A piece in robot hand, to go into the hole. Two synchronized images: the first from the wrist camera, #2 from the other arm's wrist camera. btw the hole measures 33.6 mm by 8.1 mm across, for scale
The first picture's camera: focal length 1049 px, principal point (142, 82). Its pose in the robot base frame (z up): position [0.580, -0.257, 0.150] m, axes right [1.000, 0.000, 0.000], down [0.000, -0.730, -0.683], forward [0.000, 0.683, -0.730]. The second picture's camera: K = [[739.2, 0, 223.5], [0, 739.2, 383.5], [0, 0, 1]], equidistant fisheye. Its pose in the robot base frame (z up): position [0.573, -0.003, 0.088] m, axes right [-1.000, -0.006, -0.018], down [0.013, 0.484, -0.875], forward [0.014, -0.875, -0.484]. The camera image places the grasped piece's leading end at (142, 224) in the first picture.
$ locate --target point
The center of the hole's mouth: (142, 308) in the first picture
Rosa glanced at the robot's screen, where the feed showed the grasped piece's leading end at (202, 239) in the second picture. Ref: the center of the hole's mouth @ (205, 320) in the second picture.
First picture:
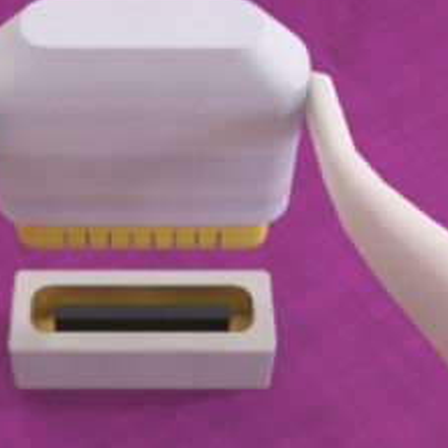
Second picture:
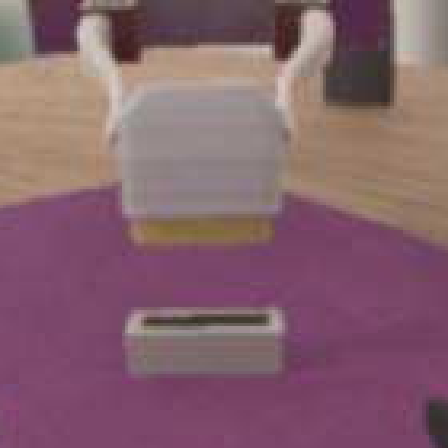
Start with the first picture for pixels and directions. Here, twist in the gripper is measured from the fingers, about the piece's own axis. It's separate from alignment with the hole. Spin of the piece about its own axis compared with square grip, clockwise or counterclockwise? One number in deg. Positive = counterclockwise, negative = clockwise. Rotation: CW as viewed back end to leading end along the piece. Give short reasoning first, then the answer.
Across its leading end, its midline runs from (19, 224) to (265, 224)
Square in the fingers, that would run from (19, 224) to (265, 224)
So it's rolled about 0°
=> 0
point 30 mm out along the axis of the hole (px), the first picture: (142, 186)
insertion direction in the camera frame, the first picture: [0.00, 0.68, 0.73]
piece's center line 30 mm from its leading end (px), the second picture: (199, 117)
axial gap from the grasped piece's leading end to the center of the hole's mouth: 21.5 mm
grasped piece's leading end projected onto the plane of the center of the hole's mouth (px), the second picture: (205, 320)
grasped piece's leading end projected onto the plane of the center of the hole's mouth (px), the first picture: (142, 308)
